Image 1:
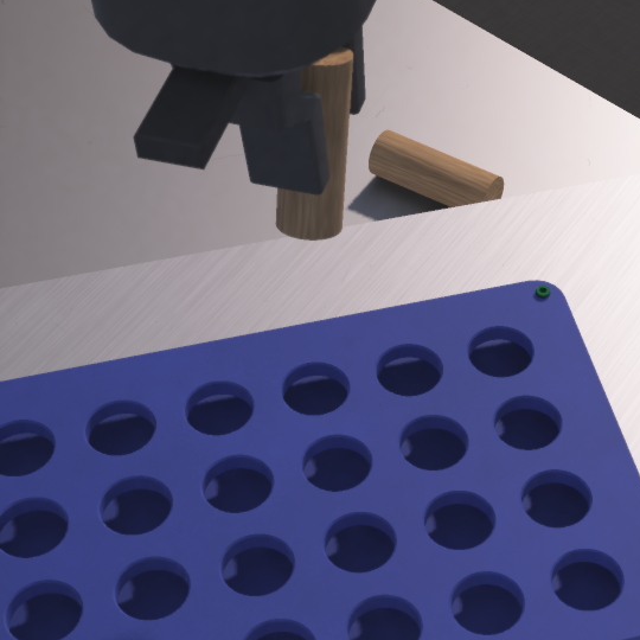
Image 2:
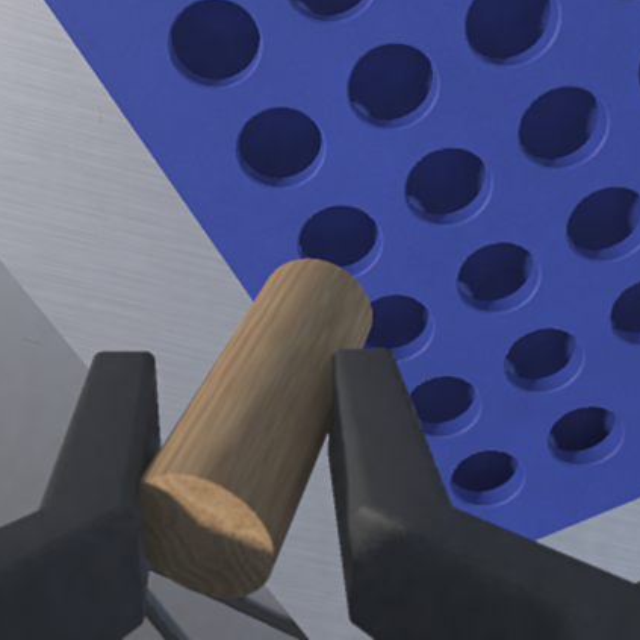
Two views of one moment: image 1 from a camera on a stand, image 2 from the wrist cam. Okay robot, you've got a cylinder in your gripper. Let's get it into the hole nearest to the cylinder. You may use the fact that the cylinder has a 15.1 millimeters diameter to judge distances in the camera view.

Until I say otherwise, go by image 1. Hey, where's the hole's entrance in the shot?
[315, 388]
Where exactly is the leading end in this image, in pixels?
[309, 225]
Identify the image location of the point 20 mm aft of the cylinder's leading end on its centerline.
[313, 144]
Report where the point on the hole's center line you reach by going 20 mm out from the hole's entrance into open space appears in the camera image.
[310, 337]
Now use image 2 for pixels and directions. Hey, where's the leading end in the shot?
[316, 308]
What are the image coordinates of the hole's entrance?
[280, 149]
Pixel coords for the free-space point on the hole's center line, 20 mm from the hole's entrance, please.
[285, 192]
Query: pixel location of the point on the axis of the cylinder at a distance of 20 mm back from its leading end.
[269, 399]
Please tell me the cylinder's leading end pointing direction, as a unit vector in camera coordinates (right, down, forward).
[0.34, -0.41, 0.85]
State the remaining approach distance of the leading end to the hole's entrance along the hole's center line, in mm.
61.8 mm
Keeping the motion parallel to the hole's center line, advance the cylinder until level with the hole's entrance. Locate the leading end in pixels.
[291, 135]
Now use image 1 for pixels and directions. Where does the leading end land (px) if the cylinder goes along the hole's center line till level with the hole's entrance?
[323, 396]
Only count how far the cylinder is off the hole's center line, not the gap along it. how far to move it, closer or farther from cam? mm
farther, 2.9 mm
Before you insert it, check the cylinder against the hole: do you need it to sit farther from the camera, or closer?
Farther
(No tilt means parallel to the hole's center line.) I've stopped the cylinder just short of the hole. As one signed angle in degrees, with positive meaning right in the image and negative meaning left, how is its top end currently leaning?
7°
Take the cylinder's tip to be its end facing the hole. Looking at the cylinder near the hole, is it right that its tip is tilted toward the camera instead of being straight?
Yes
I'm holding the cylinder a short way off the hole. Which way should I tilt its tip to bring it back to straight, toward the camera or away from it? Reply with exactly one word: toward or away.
away
